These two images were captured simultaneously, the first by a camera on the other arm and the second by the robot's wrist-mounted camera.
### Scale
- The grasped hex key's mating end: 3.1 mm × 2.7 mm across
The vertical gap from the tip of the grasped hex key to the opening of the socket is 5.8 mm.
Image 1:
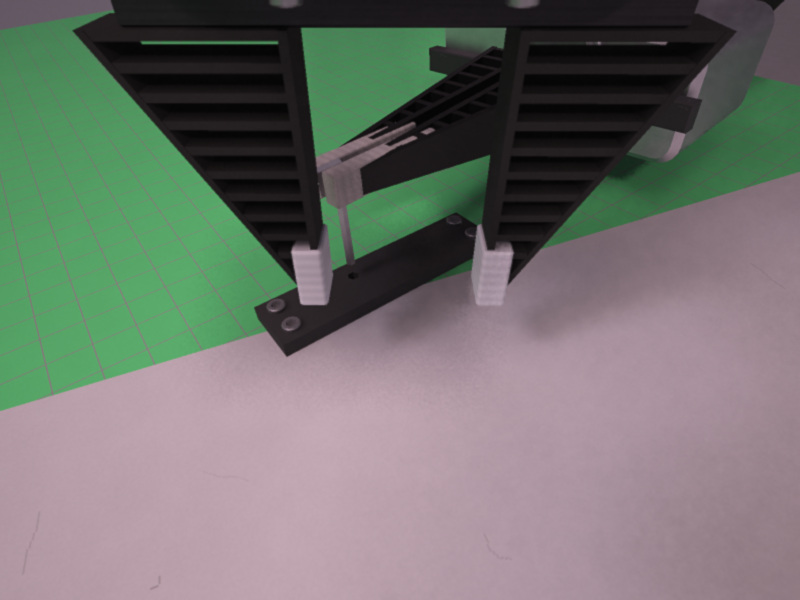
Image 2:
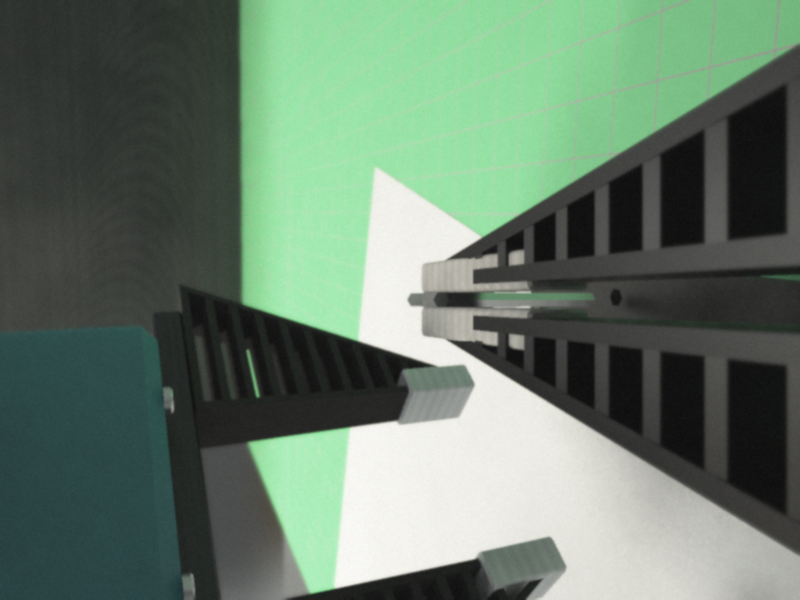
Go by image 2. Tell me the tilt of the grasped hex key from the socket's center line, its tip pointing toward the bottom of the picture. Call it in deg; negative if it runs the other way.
+1
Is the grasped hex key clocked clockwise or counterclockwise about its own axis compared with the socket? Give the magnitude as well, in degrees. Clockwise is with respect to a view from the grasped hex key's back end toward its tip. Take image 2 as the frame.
7 deg counterclockwise
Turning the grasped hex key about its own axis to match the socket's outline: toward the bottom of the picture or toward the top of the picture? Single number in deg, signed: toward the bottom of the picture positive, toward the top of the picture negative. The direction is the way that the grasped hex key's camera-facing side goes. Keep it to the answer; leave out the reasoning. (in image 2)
+7
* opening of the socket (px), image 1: [353, 275]
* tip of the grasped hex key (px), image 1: [350, 262]
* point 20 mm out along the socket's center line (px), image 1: [345, 224]
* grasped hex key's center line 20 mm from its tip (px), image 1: [342, 208]
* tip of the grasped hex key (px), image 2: [590, 299]
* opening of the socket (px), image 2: [615, 297]
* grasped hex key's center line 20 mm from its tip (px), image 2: [503, 299]
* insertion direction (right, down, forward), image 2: [0.93, -0.02, 0.35]
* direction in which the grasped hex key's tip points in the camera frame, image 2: [0.94, 0.00, 0.35]
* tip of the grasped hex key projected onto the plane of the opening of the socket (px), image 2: [614, 299]
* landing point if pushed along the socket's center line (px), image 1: [352, 276]
